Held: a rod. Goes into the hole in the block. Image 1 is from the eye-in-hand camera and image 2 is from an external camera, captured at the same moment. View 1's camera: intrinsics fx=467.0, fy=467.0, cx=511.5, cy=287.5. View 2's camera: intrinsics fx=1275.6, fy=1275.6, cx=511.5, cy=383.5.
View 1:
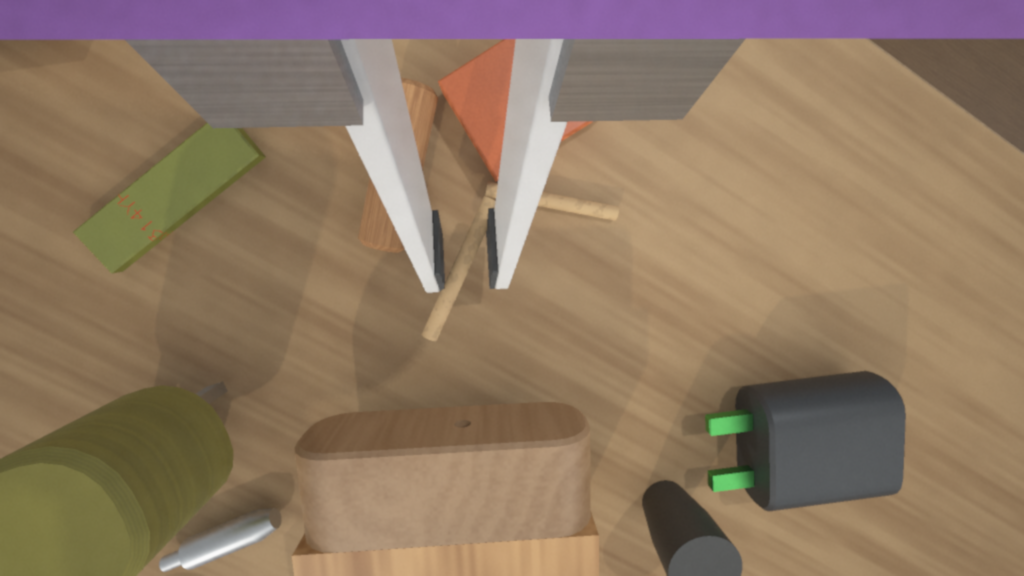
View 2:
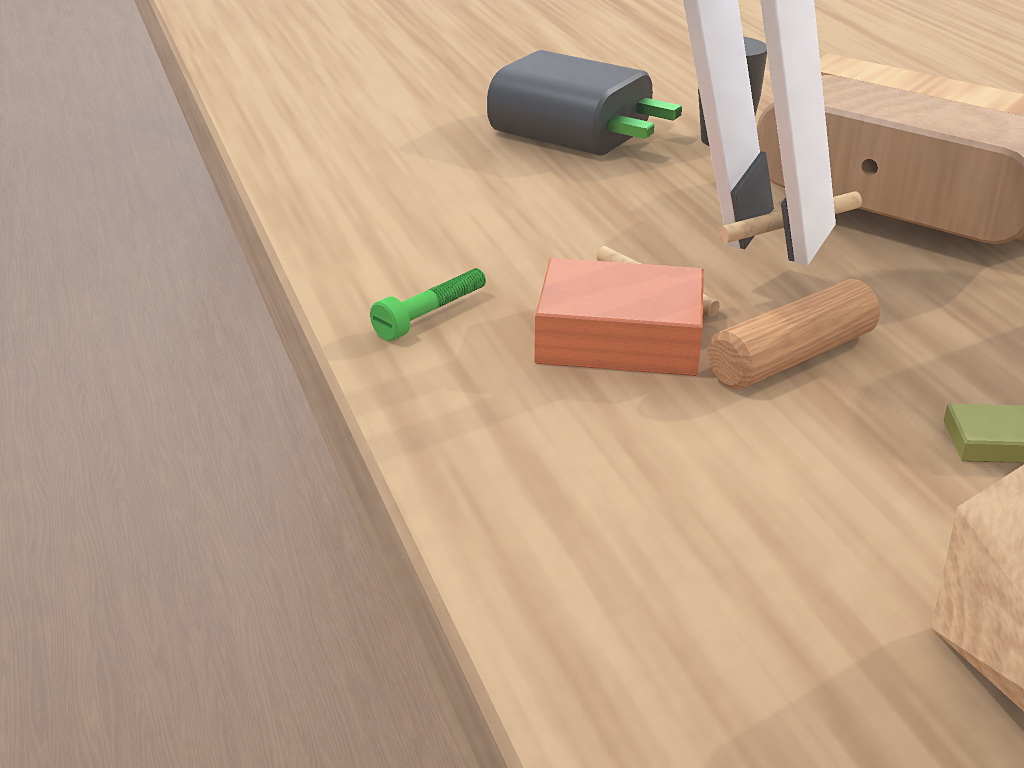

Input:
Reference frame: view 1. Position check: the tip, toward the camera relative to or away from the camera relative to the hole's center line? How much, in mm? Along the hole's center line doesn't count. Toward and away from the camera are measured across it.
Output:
1 mm toward
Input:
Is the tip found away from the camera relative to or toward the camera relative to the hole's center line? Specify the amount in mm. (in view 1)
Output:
1 mm toward
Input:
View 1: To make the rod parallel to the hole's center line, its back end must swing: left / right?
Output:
Left
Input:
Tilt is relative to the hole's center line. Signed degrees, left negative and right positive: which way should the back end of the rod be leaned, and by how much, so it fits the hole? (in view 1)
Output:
-27°
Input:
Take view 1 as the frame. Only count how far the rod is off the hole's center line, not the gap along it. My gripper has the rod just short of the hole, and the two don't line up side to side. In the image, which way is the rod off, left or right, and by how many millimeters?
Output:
Left, 9 mm
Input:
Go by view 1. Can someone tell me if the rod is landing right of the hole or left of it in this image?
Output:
It's landing left of it.
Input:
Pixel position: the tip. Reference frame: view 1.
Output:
(429, 337)
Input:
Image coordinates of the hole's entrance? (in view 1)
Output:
(462, 423)
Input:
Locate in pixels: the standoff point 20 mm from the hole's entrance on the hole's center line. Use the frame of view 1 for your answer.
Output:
(459, 363)
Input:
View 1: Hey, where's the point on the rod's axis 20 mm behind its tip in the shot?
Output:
(456, 278)
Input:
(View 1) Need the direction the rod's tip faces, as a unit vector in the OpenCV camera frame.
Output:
[-0.42, 0.90, 0.09]
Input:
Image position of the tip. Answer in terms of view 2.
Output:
(856, 199)
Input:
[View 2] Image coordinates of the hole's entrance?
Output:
(869, 167)
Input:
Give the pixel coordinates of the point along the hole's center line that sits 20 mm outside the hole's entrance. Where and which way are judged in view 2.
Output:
(841, 187)
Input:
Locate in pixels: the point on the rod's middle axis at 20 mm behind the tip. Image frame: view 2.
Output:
(799, 214)
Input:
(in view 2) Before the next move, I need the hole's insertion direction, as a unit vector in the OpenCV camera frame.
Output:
[0.60, -0.42, 0.68]
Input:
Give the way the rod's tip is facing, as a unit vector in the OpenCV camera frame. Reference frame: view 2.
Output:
[0.90, -0.26, 0.35]
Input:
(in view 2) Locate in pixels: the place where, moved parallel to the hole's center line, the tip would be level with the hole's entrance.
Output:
(896, 168)
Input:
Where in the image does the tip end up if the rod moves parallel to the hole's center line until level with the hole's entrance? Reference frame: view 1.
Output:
(435, 427)
